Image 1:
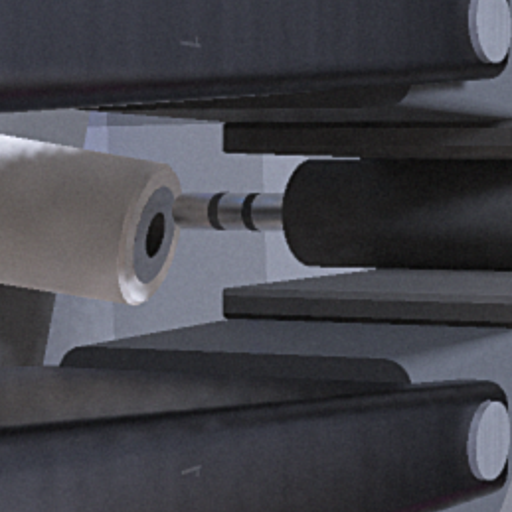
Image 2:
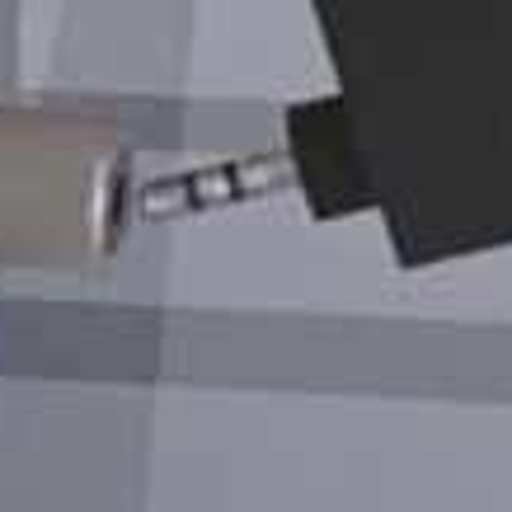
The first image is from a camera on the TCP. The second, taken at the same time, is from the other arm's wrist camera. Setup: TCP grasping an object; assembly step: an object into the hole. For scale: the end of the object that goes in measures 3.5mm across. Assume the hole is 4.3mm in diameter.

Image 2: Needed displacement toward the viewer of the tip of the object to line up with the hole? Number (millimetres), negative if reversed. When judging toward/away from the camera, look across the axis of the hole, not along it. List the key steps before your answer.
Image 2: tip at (141, 204), hole at (117, 200)
Image 1: tip at (180, 211), hole at (155, 234)
Let g be the gap along the axis, d the offset away from image 2's camera, and s the offset downward in image 2
s ≈ 0.1 mm
In image 2 it looks 2.0 mm out along the axis: 0.97 g + 0.24 d = 2.0
In image 1 it looks -2.6 mm across the axis (down is positive): -0.95 d + 0.32 s = -2.6
Solving: g = 1.4 mm, d = 2.8 mm
So: 2.8
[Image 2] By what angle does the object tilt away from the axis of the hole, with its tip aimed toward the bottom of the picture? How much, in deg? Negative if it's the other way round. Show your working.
Tip at (141, 204)
10 mm back along its center line: (256, 175)
If it were straight, that would be at (259, 220)
The difference has a component of 44.0 px toward the top of the picture
At about 12.2 px/mm, that's 44.0 / 12.2 = 3.6 mm
Its back end leans asin(3.6 / 10) = 21° that way, so its tip points toward the bottom of the picture
So: 21
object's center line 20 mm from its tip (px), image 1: (374, 213)
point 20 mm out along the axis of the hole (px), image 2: (356, 232)
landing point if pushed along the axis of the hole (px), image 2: (125, 202)
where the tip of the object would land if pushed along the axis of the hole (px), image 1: (164, 208)
